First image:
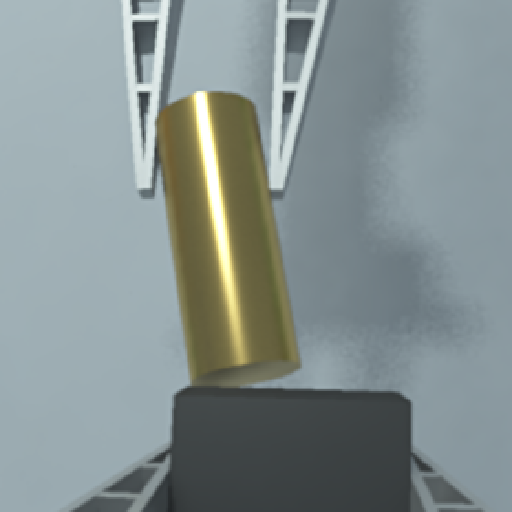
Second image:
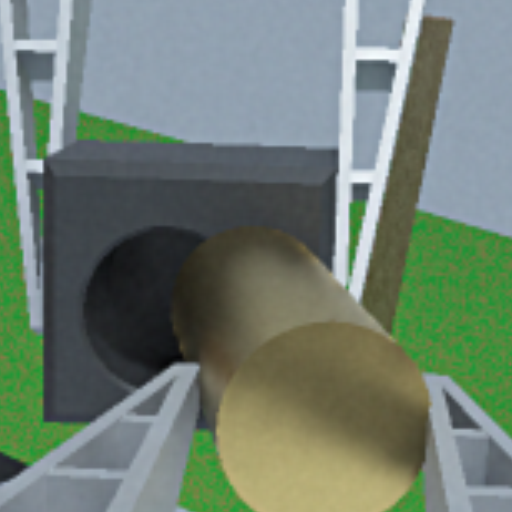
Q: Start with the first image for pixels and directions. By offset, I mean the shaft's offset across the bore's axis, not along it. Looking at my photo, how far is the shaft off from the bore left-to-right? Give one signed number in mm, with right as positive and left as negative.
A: -12.6 mm
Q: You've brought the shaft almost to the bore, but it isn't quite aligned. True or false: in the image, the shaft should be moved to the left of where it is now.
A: False
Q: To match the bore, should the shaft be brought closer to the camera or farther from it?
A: Farther
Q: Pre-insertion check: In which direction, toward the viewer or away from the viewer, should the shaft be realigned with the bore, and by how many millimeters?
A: Away from the viewer, 2.3 mm
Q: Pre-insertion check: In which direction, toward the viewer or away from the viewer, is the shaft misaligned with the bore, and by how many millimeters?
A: Toward the viewer, 2.3 mm
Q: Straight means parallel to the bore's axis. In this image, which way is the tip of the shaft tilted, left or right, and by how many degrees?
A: Right, 11.5 degrees
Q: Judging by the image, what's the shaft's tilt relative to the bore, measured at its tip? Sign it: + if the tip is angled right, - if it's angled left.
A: 11.5°
